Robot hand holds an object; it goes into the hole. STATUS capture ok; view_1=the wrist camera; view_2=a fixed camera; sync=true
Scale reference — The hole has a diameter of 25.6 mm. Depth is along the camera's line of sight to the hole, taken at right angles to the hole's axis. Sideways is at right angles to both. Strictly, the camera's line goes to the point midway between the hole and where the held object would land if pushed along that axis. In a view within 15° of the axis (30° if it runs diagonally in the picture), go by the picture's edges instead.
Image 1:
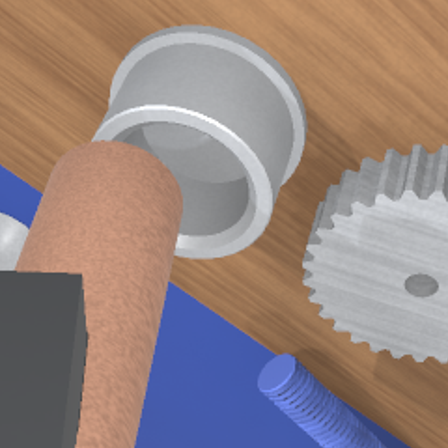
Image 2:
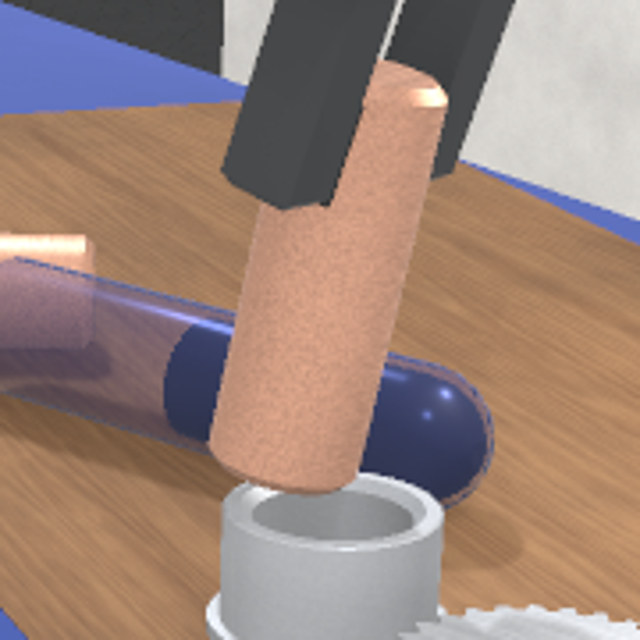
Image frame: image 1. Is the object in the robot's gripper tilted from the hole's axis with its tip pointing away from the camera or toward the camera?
Away

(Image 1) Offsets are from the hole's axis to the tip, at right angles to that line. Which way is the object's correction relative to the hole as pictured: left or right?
Right

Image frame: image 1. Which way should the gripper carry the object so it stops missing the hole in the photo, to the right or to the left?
It should carry it to the right.
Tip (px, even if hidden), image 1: (118, 192)
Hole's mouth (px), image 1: (177, 190)
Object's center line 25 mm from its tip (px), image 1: (90, 287)
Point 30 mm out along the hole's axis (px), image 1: (125, 312)
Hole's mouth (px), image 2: (333, 506)
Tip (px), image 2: (280, 469)
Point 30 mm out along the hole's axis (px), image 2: (342, 323)
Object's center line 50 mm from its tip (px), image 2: (350, 167)
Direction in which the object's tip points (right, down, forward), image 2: [-0.21, 0.91, 0.35]
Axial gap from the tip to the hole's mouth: 3.9 mm
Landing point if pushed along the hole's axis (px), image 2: (279, 492)
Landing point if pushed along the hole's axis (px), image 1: (125, 178)
